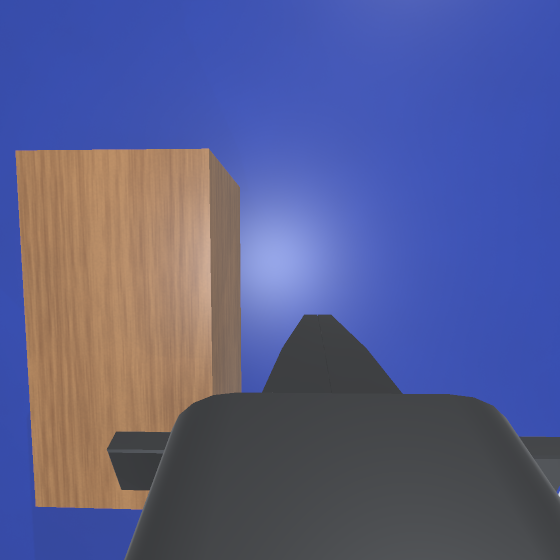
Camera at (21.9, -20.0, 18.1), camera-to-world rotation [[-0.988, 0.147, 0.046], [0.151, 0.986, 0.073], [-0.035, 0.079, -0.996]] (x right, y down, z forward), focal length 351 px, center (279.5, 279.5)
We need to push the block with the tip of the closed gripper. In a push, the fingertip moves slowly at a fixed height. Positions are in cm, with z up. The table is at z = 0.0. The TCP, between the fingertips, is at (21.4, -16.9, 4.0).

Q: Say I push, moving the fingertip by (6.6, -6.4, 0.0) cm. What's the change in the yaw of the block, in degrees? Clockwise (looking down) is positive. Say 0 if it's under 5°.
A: -34
